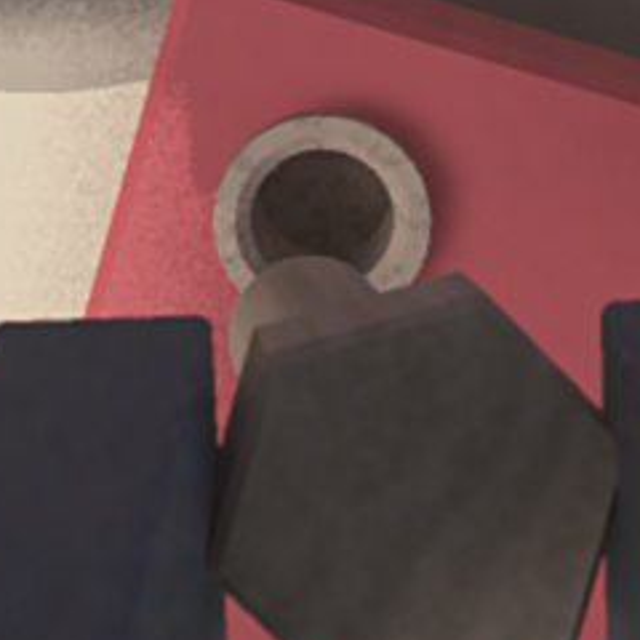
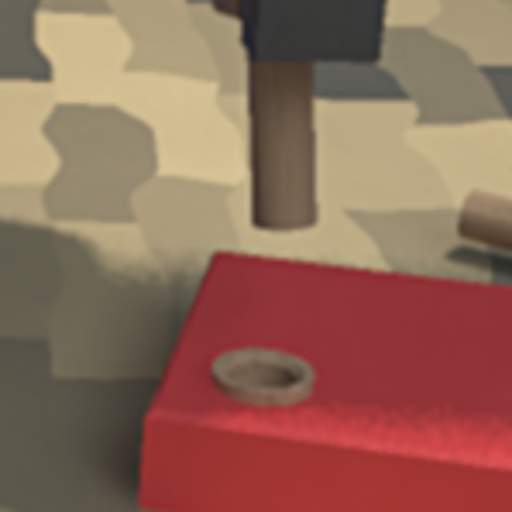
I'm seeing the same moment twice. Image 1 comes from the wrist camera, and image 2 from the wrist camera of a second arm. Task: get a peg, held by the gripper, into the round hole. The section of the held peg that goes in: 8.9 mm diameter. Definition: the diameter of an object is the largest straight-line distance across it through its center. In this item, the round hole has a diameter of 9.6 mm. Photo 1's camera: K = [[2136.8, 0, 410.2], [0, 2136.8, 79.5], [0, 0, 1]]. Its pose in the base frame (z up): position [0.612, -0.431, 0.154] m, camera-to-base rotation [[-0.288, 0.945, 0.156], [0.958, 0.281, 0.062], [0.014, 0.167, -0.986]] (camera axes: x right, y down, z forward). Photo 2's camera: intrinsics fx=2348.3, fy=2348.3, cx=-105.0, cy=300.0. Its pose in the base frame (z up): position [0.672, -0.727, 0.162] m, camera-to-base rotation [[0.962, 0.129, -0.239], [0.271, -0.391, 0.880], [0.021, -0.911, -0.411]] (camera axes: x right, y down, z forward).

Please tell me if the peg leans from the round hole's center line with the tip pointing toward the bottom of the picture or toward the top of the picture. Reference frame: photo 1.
Down
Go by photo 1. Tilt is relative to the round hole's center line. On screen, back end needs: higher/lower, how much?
Lower, 5°
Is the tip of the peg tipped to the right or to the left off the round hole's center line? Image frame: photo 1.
Left
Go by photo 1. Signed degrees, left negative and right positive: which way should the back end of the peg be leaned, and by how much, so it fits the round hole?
-9°
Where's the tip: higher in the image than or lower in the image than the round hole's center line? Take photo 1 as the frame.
Lower
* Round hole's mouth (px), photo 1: [322, 222]
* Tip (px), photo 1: [308, 335]
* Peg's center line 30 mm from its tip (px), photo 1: [402, 475]
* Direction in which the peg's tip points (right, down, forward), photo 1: [-0.18, -0.08, 0.98]
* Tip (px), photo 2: [284, 223]
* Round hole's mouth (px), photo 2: [263, 370]
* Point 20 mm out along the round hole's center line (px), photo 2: [275, 240]
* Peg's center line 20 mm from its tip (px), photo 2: [280, 79]
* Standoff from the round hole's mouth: 22.5 mm
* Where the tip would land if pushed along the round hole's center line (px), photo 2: [270, 371]
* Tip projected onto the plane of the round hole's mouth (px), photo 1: [320, 237]
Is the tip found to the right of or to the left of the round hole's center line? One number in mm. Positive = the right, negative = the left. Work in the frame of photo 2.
1.0
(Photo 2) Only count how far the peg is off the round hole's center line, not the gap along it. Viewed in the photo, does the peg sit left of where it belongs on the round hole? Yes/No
No
